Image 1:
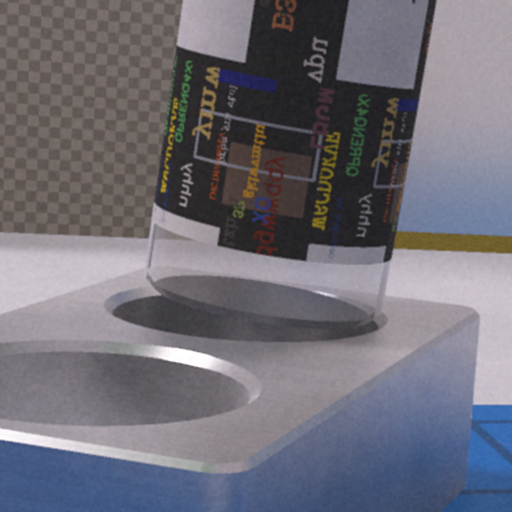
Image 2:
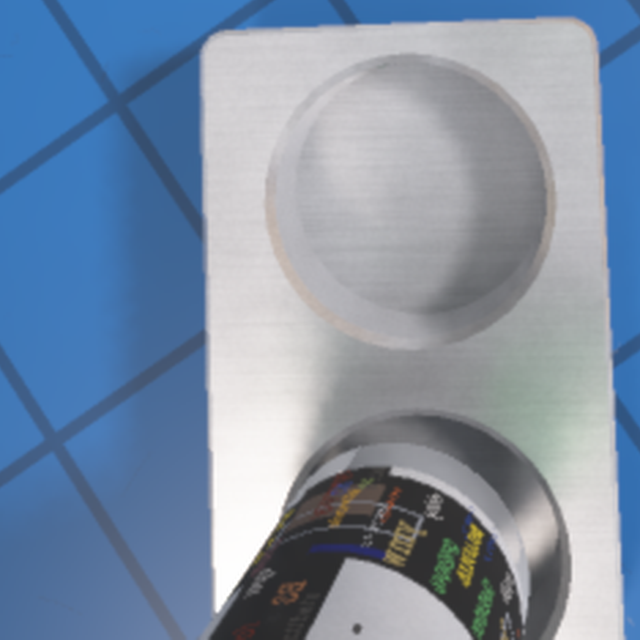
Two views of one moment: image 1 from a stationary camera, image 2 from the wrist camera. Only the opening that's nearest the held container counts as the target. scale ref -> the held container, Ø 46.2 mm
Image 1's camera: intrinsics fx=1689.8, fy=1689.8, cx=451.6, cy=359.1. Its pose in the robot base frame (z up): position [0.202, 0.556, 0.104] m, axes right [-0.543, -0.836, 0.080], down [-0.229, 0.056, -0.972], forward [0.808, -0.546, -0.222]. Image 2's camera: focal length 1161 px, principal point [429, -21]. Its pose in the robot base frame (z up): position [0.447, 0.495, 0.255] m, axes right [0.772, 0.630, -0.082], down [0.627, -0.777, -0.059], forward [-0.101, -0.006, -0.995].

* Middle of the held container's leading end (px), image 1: [262, 300]
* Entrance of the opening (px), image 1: [247, 310]
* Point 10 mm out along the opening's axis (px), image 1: [249, 259]
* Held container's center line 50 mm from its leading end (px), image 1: [304, 42]
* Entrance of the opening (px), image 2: [421, 560]
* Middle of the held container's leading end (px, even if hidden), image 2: [403, 566]
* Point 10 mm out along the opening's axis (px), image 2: [416, 586]
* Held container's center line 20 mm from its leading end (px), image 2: [379, 625]
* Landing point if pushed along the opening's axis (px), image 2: [404, 561]
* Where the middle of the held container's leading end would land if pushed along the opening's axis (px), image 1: [262, 312]
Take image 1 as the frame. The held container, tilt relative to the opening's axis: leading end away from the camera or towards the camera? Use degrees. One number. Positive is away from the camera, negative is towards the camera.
-0.3
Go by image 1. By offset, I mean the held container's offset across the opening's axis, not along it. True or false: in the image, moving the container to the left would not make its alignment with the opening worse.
True
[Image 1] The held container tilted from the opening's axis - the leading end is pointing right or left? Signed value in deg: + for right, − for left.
-5.7
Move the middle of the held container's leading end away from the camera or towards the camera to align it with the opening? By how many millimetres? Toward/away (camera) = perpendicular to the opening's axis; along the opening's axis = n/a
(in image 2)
Towards, 0.8 mm
